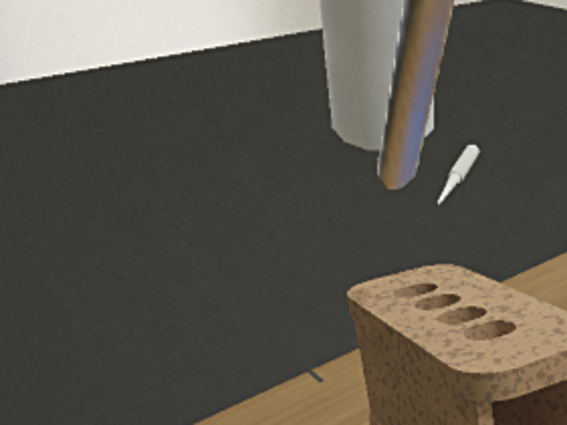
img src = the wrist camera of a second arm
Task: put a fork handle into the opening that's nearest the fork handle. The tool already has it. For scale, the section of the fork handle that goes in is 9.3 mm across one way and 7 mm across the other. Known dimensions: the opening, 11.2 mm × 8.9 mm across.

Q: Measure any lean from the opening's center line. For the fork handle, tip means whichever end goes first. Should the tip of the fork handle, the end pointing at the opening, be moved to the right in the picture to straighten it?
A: Yes
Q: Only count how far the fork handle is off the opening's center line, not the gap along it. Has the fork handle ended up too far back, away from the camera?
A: Yes
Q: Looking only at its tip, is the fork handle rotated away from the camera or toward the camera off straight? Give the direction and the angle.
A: Away from the camera, 40°
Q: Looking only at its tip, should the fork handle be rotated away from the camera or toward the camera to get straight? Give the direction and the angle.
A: Toward the camera, 40°
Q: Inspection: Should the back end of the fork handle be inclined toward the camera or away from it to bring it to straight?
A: The back end should be inclined 40° away from the camera.
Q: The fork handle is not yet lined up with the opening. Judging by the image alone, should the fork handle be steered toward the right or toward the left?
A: Toward the right
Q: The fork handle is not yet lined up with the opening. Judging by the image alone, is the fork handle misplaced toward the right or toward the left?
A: Toward the left
